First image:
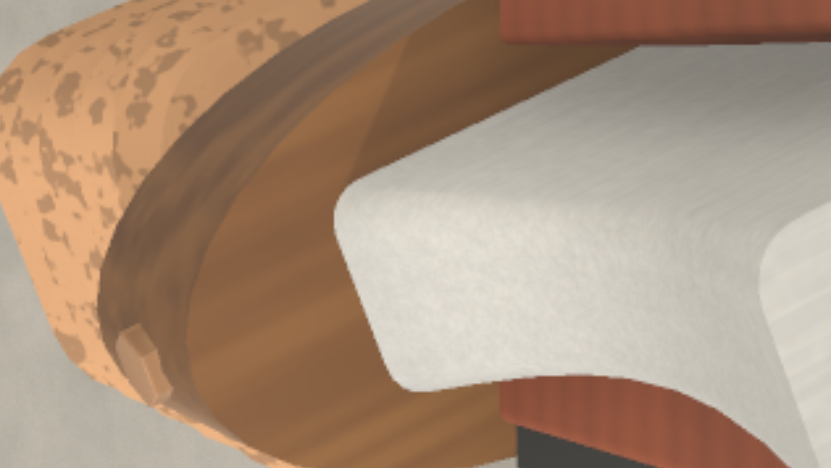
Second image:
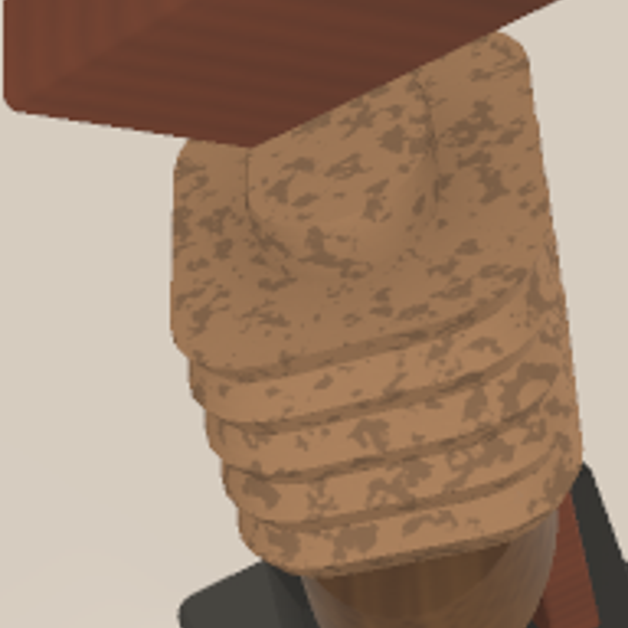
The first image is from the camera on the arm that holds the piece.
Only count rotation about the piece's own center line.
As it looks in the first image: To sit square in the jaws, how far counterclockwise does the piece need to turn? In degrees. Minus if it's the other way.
-23
